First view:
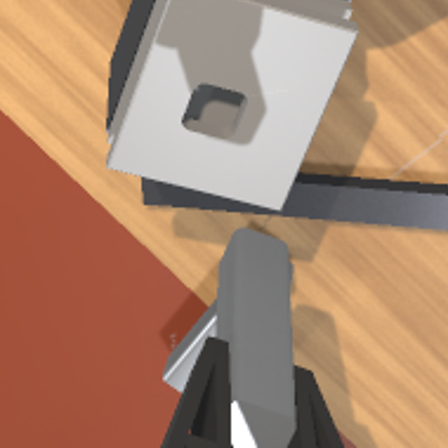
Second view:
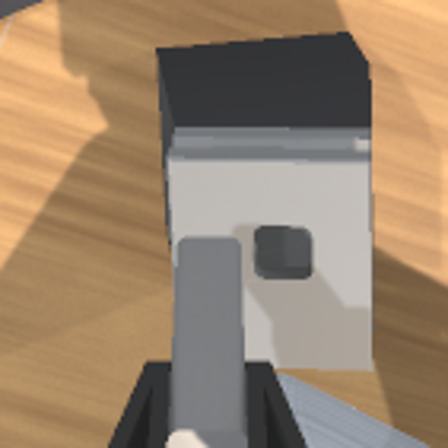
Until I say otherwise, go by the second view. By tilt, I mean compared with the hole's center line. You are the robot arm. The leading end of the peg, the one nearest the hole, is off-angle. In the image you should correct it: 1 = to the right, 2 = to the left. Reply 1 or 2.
1
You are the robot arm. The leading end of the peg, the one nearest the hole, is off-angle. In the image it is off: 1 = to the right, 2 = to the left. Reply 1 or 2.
2
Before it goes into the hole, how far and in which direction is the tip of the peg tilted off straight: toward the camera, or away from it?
2° toward the camera
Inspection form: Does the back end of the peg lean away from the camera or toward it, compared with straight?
The back end leans 2° away from the camera.
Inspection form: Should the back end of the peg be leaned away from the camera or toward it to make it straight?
The back end should be leaned 2° toward the camera.
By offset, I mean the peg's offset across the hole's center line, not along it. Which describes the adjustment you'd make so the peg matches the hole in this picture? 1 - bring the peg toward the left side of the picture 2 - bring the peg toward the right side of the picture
2
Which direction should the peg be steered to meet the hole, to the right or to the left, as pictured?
It should be steered to the right.
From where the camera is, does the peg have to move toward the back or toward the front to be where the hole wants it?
back
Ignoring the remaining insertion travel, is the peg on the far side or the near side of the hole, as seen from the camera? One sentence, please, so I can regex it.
It is on the near side.
